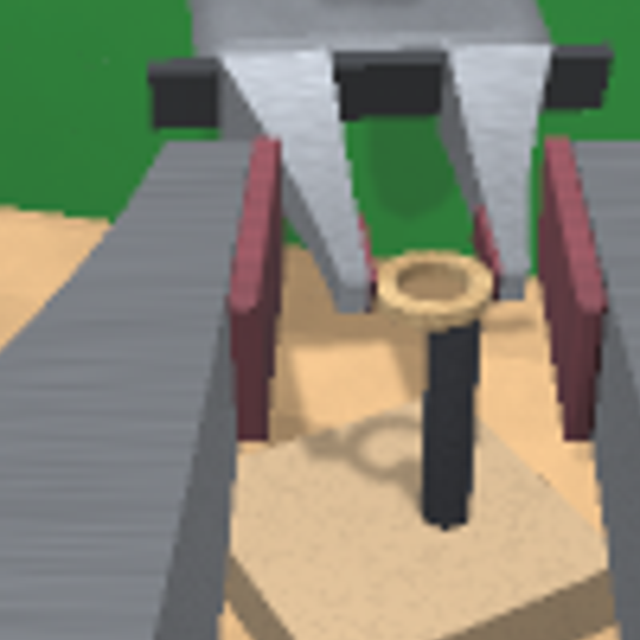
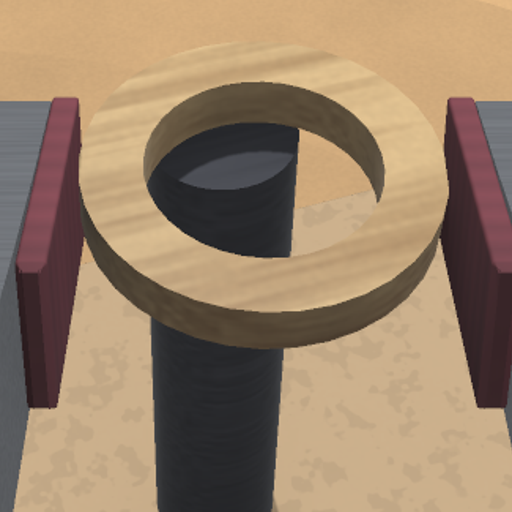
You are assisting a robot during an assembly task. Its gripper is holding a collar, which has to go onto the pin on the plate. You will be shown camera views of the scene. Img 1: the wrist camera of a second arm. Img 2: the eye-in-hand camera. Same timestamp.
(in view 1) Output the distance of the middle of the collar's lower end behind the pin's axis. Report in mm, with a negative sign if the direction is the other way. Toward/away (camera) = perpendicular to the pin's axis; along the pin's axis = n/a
8
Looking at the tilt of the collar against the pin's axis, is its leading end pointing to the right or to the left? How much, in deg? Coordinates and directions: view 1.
1 deg right
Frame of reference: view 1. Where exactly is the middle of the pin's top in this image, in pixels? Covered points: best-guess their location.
[454, 323]
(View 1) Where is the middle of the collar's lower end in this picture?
[433, 297]
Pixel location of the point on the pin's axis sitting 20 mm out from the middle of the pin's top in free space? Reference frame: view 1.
[457, 246]
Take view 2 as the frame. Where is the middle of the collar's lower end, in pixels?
[260, 205]
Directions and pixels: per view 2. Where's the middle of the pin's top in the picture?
[221, 132]
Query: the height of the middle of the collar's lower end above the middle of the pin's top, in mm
2
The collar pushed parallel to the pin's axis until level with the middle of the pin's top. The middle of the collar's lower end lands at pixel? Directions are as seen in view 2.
[260, 218]
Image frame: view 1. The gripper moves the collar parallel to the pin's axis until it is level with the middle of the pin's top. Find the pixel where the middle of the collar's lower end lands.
[432, 303]
